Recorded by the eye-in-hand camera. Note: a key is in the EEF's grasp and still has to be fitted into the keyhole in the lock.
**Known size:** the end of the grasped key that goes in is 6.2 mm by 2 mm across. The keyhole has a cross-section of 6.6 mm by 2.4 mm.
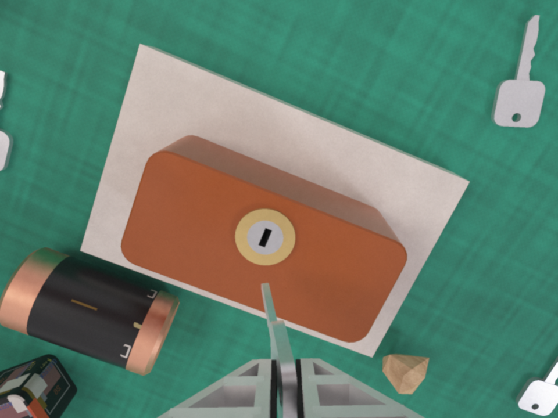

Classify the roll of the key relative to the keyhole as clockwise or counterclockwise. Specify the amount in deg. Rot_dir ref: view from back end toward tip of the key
23 deg counterclockwise

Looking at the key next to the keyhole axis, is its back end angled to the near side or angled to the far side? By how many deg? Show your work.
Tip at (264, 286)
30 mm back along its center line: (279, 357)
If it were straight, that would be at (257, 345)
The difference has a component of 11.7 px to the far side
At about 3.61 px/mm, that's 11.7 / 3.61 = 3.2 mm
Its back end leans asin(3.2 / 30) = 6° that way, so its tip points to the near side
So: 6 deg to the far side

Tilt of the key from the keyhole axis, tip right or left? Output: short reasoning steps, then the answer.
Tip at (264, 286)
30 mm back along its center line: (279, 357)
If it were straight, that would be at (257, 345)
The difference has a component of 22.8 px right
At about 4.2 px/mm, that's 22.8 / 4.2 = 5.4 mm
Its back end leans asin(5.4 / 30) = 10° that way, so its tip points left
So: left

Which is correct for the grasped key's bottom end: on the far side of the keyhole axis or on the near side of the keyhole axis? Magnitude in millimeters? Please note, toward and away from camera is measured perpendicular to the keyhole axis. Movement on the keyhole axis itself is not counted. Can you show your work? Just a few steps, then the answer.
Tip at (264, 286), keyhole at (265, 237)
Gap along the axis ≈ 17.2 mm
Pushed straight in, it lands at (266, 262)
Its miss has a component of 24.6 px to the far side
Scale that way ≈ 2.73 px/mm
Offset = 24.6 / 2.73 = 9.0 mm
So: 9.0 mm to the far side
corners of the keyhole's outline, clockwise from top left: (265, 227), (272, 230), (264, 247), (258, 244)
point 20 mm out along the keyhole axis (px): (261, 262)
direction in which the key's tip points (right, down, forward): [-0.15, -0.41, 0.90]
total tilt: 12 deg
